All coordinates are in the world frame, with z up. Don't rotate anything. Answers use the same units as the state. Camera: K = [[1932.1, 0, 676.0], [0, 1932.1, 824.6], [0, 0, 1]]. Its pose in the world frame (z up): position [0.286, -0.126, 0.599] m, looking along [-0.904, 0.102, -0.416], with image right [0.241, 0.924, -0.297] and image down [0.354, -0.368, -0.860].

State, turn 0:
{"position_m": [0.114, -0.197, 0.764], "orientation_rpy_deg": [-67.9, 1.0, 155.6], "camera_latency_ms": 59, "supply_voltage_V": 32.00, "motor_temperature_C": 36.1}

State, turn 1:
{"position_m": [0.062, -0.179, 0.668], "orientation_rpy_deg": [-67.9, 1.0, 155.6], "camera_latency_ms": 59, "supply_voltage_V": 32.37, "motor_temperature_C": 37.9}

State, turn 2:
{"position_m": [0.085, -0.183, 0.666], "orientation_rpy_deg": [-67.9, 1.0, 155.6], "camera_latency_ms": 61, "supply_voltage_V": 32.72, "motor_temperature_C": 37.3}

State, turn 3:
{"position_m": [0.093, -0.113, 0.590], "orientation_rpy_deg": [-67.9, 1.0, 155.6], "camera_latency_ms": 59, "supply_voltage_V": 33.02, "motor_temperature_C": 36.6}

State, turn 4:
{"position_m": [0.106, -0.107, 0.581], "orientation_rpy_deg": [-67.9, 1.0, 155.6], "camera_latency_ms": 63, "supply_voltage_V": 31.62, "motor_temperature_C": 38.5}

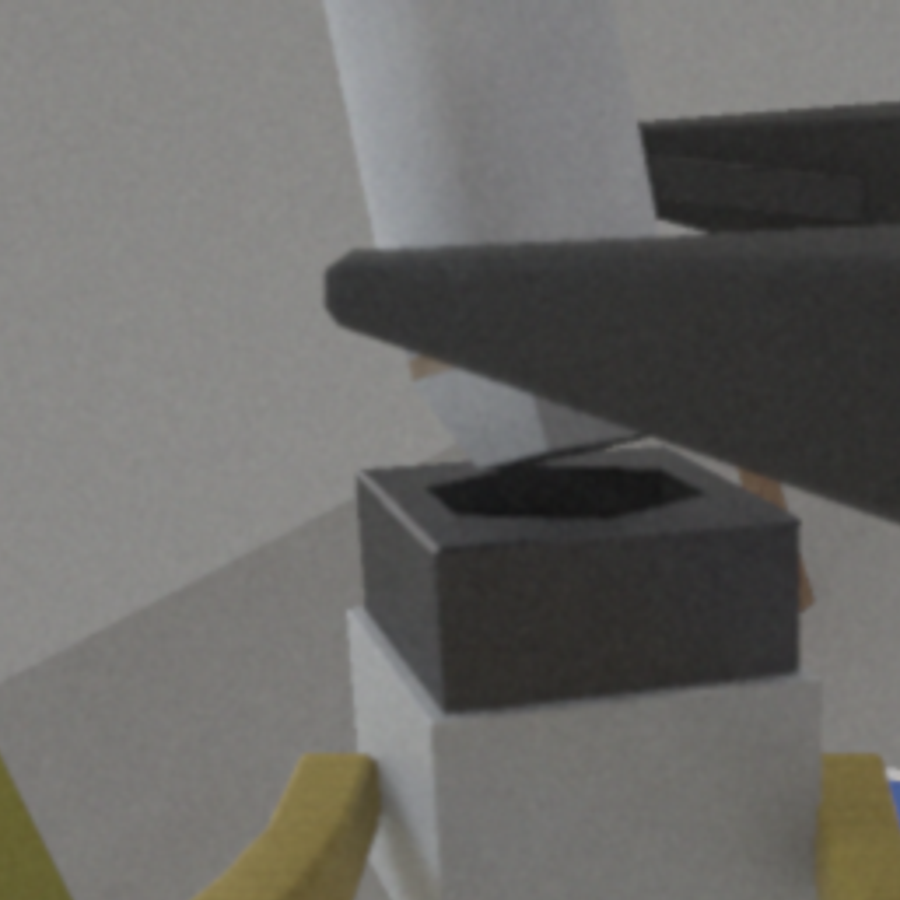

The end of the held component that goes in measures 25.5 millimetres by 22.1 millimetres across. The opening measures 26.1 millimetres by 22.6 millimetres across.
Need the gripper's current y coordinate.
-0.107 m
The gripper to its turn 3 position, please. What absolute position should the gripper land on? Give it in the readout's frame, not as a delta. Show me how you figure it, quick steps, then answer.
Now at [0.106, -0.107, 0.581]
Move by [-0.013, -0.006, 0.009]
x: 0.106 - 0.013 = 0.093
y: -0.107 - 0.006 = -0.113
z: 0.581 + 0.009 = 0.590
Final answer: [0.093, -0.113, 0.590]
